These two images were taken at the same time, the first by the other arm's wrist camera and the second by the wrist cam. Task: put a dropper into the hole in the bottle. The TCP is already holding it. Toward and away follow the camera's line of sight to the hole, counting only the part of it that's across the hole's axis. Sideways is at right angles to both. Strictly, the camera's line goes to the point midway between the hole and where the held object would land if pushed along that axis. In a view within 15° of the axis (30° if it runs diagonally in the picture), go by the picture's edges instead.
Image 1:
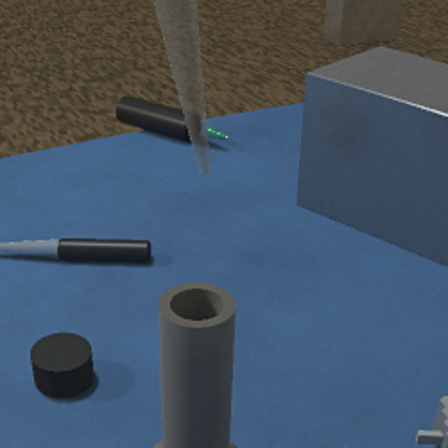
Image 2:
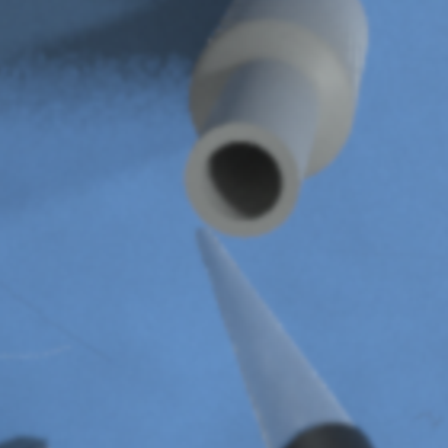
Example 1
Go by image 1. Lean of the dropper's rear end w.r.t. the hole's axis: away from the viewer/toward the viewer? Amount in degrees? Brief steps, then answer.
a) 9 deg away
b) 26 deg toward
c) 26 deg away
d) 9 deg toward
If it were straight, the dropper would be seen about 64° from end-on
It's seen about 90° from end-on
Its rear end leans 90 - 64 = 26° away from the viewer, so its tip points toward the viewer
Final answer: c
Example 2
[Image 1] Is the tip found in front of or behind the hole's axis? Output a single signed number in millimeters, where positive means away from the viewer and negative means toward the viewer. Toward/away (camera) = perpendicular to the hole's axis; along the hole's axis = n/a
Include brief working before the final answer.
Image 1: tip at (205, 173), hole at (197, 304)
Image 2: tip at (202, 233), hole at (242, 181)
Let g be the gap along the axis, d the offset away from image 1's camera, and s the offset to the right in image 1
s ≈ 1.0 mm
In image 1 it looks 19.7 mm out along the axis: 0.81 g + 0.58 d = 19.7
In image 2 it looks -1.8 mm across the axis (right is positive): 0.76 d - 0.65 s = -1.8
Solving: g = 25.4 mm, d = -1.5 mm
Final answer: -1.5
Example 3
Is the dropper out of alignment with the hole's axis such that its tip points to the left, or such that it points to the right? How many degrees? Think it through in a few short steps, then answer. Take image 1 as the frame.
Tip at (205, 173)
20 mm back along its center line: (182, 43)
If it were straight, that would be at (207, 45)
The difference has a component of 25.7 px to the left
At about 6.86 px/mm, that's 25.7 / 6.86 = 3.7 mm
Its rear end leans asin(3.7 / 20) = 11° that way, so its tip points to the right
Final answer: Right, 11 deg
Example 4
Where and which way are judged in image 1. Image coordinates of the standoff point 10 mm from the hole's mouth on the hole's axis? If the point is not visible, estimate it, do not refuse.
(197, 254)
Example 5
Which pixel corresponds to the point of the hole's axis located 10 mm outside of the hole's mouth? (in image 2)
(233, 204)
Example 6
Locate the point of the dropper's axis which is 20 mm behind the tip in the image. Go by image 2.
(261, 346)
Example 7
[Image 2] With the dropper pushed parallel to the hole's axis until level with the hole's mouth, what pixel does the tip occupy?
(227, 172)
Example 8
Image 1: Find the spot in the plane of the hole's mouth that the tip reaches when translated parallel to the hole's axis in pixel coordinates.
(202, 309)
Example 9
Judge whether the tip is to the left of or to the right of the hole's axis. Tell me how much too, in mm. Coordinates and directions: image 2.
Left, 1.8 mm
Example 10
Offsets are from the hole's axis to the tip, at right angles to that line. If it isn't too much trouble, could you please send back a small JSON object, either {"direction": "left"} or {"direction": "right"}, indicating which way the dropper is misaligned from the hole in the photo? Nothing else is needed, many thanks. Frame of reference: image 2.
{"direction": "left"}
